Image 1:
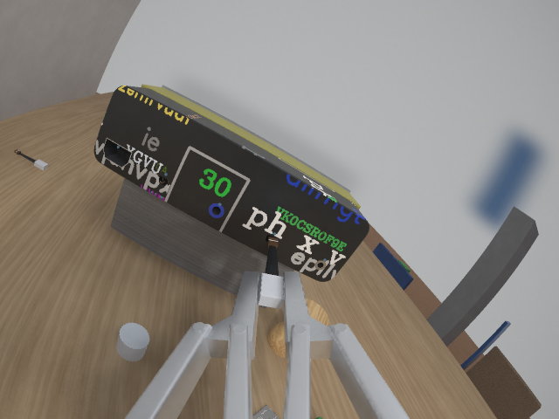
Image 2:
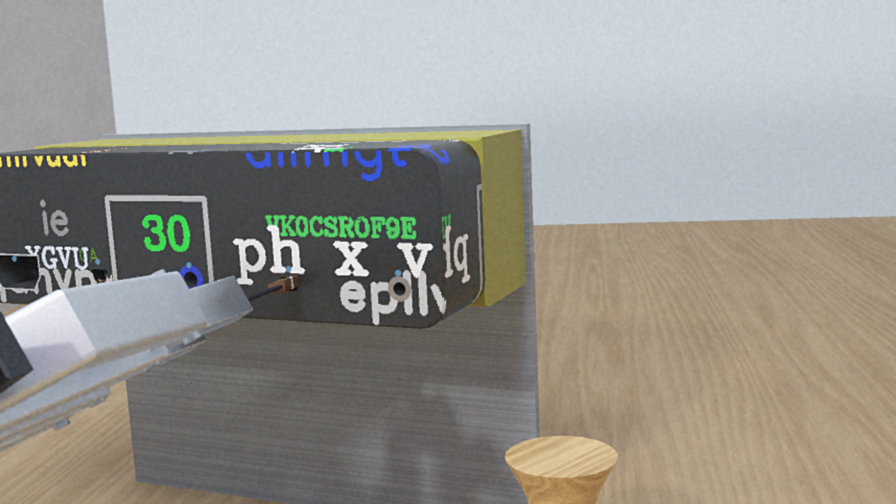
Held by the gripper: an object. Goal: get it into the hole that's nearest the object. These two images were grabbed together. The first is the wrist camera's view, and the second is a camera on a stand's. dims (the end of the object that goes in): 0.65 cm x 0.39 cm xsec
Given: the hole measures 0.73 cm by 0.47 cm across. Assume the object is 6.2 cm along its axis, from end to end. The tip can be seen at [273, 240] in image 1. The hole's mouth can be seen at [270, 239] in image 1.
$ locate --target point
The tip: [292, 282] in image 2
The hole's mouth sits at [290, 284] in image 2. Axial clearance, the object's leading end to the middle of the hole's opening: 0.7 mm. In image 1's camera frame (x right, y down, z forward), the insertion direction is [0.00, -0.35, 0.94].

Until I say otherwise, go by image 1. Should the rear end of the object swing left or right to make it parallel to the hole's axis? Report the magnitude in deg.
0°
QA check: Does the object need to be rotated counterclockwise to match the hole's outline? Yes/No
No
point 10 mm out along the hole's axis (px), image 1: [270, 246]
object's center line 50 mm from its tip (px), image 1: [271, 286]
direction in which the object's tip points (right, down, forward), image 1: [0.00, -0.35, 0.94]
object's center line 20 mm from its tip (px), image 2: [258, 295]
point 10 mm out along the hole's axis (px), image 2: [273, 290]
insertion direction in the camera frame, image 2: [0.39, -0.17, 0.90]
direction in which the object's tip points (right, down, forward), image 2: [0.39, -0.17, 0.90]
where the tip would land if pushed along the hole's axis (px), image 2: [293, 281]
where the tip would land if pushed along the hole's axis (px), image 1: [273, 239]
